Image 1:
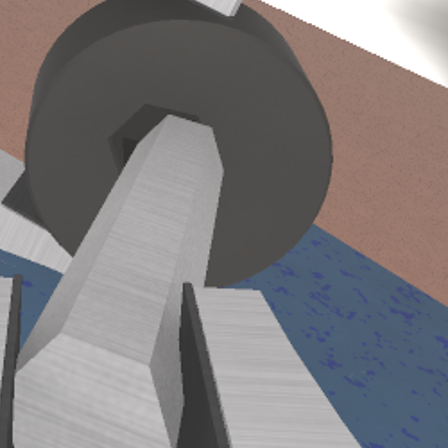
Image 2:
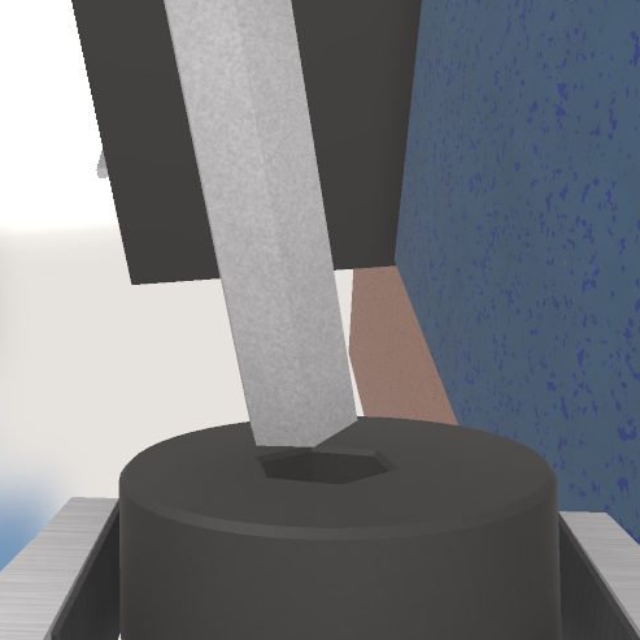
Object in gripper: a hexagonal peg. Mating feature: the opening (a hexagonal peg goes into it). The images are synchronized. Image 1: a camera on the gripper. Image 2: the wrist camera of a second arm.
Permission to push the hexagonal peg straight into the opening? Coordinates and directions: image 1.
Not yet. Tilt the hexagonal peg's back end 8° right and 16° to the far side, pivoting on its tip. Move the hexagonal peg 3.6 mm left and 1.2 mm to the far side. Then push it straight in.
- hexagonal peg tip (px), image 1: (180, 156)
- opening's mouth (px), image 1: (159, 150)
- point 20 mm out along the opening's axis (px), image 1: (168, 210)
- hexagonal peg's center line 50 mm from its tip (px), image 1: (143, 259)
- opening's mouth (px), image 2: (324, 462)
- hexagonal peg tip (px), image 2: (301, 419)
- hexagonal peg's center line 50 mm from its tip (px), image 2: (233, 44)
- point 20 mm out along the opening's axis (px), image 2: (321, 314)
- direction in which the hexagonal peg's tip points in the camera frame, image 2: [0.17, 0.96, 0.24]
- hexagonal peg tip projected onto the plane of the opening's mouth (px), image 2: (302, 458)
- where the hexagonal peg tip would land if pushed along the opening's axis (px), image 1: (177, 142)
